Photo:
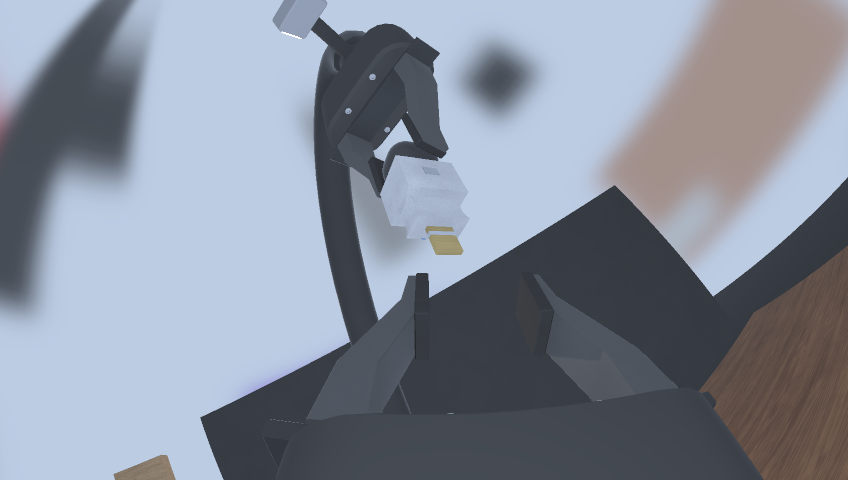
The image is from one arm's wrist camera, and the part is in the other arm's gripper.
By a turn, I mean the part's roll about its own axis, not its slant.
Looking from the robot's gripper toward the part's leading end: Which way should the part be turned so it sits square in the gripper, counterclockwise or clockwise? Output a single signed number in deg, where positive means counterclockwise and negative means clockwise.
17
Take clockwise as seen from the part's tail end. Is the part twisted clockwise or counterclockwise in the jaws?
clockwise
